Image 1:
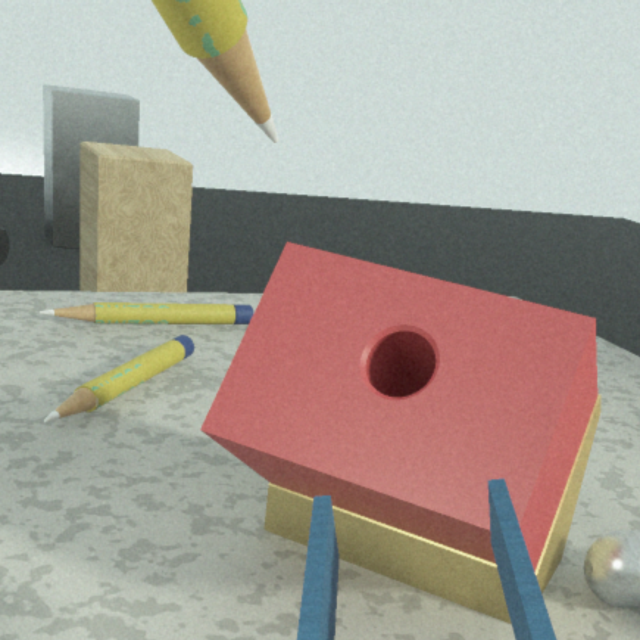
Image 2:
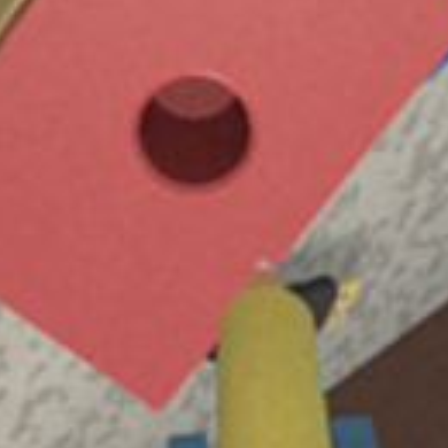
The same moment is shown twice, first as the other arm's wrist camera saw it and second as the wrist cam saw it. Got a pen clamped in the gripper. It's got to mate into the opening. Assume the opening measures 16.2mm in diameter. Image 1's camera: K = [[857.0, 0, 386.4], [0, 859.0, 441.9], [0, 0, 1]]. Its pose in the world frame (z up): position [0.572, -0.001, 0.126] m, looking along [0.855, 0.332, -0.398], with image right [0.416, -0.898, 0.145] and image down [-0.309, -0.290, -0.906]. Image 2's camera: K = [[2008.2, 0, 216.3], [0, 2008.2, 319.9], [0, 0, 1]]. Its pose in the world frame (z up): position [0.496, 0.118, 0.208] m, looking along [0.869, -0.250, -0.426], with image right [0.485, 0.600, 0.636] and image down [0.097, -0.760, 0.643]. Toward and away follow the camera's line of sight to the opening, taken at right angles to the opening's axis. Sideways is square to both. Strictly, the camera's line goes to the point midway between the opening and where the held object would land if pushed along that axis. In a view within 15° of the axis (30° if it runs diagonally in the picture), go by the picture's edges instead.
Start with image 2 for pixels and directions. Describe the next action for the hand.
Move the pen 7.4 mm to the left. Then guide it straight in.
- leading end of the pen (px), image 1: (275, 140)
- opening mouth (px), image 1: (399, 361)
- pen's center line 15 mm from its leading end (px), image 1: (236, 71)
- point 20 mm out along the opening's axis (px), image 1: (377, 321)
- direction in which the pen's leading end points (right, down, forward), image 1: [0.23, 0.30, 0.92]
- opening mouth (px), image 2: (194, 132)
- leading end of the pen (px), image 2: (262, 264)
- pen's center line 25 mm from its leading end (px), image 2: (267, 339)
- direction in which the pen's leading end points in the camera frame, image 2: [0.00, -0.32, 0.95]
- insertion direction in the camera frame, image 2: [-0.01, -0.32, 0.95]
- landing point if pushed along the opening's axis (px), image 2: (246, 121)
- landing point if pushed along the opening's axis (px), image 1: (384, 336)
